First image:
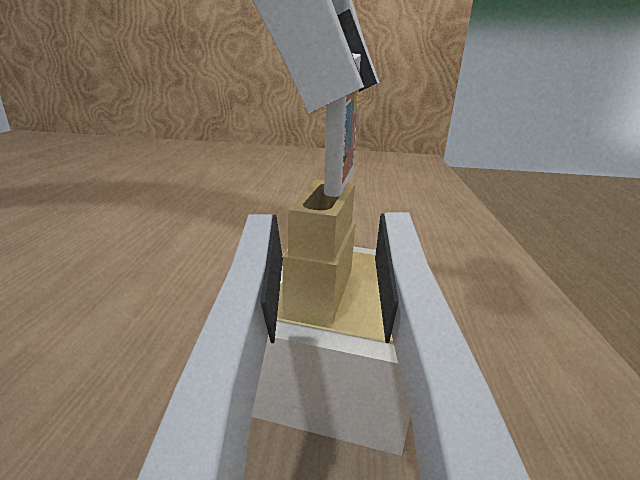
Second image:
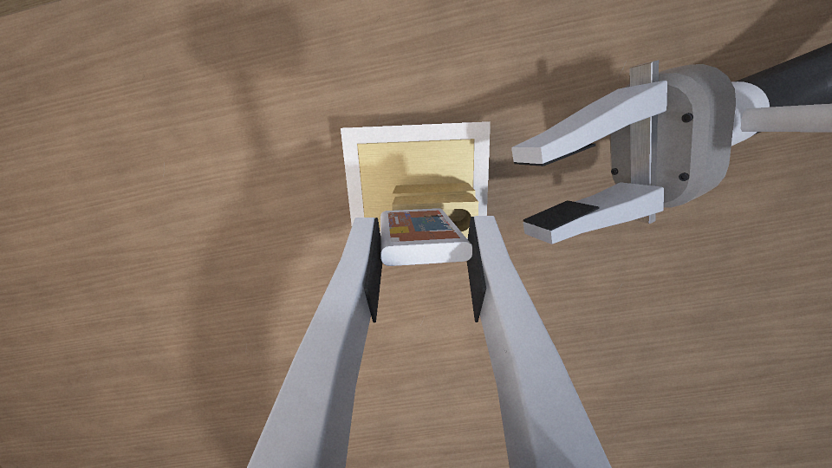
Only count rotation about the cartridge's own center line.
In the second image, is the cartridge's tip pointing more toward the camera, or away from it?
away
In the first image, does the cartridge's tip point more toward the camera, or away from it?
away
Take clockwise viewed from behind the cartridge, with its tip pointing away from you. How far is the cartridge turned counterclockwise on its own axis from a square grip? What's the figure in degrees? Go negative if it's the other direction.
0
